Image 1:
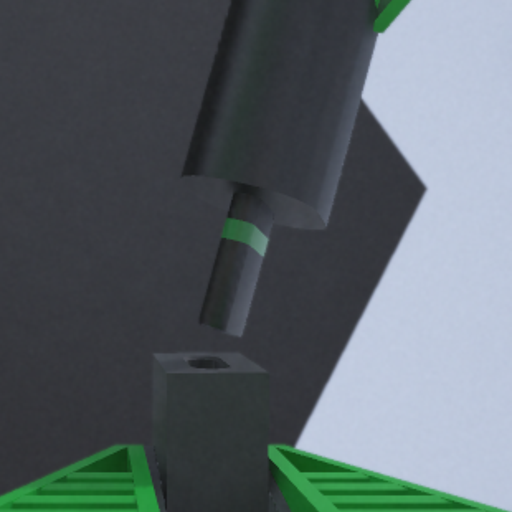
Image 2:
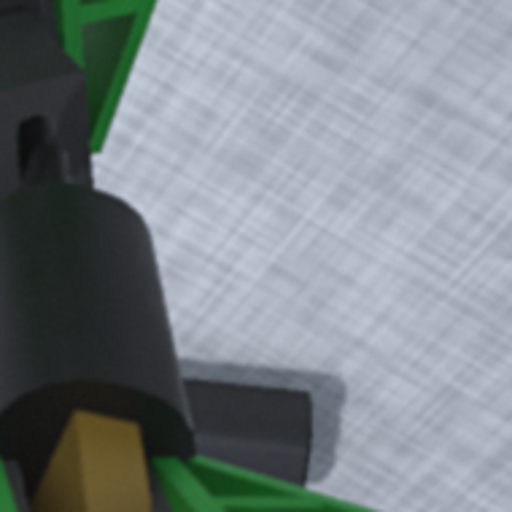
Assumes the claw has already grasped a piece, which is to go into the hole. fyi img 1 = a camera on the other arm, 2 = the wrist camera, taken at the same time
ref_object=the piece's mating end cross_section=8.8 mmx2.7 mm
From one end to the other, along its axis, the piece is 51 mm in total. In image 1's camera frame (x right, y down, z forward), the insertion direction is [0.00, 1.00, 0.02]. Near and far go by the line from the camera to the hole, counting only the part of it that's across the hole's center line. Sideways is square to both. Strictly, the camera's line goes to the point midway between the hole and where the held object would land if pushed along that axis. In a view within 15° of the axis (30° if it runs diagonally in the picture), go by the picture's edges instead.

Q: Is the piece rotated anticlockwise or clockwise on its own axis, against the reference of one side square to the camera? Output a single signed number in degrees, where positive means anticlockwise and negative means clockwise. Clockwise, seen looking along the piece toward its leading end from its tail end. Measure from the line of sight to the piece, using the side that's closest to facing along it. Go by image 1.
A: -14

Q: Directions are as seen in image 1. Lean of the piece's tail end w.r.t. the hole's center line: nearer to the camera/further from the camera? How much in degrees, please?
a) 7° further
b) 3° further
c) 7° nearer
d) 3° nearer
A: a

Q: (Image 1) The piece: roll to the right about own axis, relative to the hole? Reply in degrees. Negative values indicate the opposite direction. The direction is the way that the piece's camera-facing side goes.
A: -23

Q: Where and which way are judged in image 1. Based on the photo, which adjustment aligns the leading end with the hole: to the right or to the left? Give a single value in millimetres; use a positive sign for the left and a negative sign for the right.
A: 1.3

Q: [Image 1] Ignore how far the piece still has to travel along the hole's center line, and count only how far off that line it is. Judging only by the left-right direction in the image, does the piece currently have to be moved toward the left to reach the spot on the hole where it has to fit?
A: Yes

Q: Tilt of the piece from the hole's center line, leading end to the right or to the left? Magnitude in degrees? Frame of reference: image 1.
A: 15° left

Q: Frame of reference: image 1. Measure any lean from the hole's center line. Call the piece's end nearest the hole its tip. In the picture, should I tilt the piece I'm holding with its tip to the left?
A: No
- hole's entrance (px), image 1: (205, 362)
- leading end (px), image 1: (220, 330)
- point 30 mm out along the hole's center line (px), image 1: (205, 39)
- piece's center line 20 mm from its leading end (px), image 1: (276, 127)
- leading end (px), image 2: (36, 187)
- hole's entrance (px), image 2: (39, 166)
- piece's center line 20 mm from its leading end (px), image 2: (55, 355)
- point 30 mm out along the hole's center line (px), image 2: (199, 375)
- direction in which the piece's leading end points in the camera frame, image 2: [0.01, -0.57, 0.82]
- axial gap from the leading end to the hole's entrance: 2.9 mm
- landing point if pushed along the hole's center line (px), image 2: (23, 170)
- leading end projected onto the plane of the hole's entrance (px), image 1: (220, 362)
